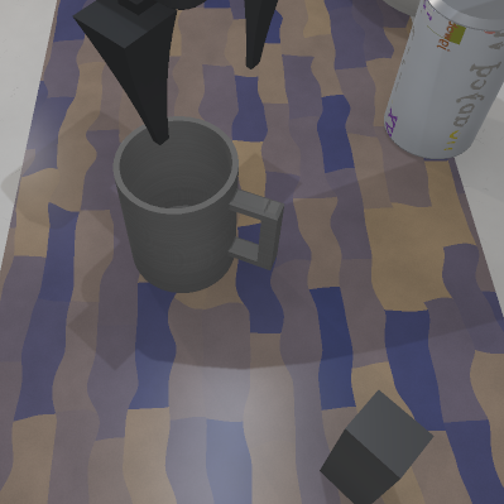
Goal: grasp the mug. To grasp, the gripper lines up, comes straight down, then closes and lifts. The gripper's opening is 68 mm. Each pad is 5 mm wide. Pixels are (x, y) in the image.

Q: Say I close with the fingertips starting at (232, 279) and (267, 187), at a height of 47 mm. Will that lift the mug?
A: Yes
